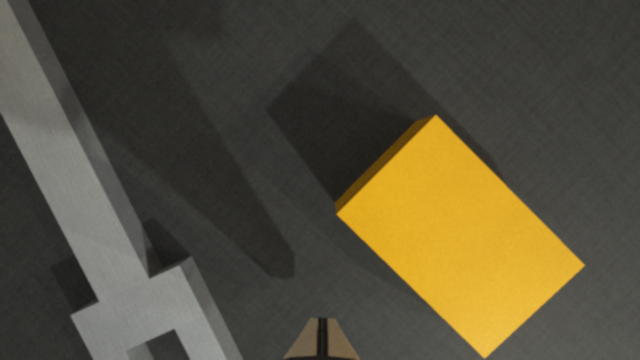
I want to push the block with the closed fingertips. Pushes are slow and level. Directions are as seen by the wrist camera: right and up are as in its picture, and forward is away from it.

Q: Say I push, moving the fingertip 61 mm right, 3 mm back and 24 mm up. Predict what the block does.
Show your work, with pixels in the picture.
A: The push goes from (322, 330) to (468, 275).
In the picture, it goes mostly right.
The center of mass is at (447, 231).
The push's line passes below the center of mass.
Pushing right, below the center of mass, turns it counterclockwise.
Answer: It slides, and turns counterclockwise by about 30° (seen from above).
